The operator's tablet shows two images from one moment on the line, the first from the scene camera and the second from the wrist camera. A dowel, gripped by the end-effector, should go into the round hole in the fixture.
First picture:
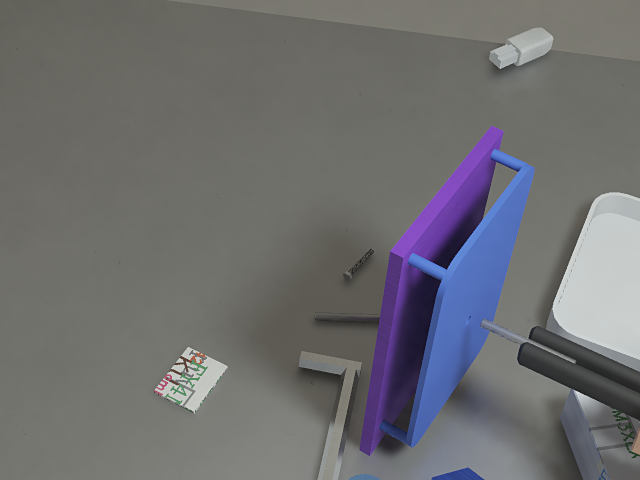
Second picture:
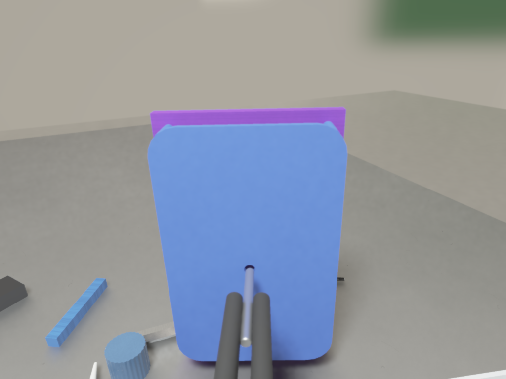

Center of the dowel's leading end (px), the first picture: [481, 322]
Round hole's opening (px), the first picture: [468, 321]
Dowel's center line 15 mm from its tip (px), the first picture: [511, 336]
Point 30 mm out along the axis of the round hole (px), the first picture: [527, 351]
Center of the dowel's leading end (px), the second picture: [249, 271]
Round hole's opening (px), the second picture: [249, 269]
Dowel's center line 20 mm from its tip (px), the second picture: [248, 298]
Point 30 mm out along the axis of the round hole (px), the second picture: [247, 313]
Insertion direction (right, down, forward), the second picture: [0.00, -0.41, 0.91]
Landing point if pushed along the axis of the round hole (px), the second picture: [250, 263]
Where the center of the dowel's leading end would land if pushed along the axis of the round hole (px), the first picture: [469, 316]
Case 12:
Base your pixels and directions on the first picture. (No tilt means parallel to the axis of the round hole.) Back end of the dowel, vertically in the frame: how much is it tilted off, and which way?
2°, up
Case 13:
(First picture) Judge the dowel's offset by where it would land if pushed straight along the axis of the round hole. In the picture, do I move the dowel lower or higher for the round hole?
Move it lower in the picture.
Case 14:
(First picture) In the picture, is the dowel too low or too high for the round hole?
It's too high in the picture.
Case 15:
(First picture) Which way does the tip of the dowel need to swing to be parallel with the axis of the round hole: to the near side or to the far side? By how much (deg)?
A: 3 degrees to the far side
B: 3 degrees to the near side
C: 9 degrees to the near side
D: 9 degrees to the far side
B
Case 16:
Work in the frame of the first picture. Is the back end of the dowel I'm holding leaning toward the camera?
Yes.
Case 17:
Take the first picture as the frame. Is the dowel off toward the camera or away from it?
toward
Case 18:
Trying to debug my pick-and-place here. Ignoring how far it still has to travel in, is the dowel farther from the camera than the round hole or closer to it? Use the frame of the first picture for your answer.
Closer
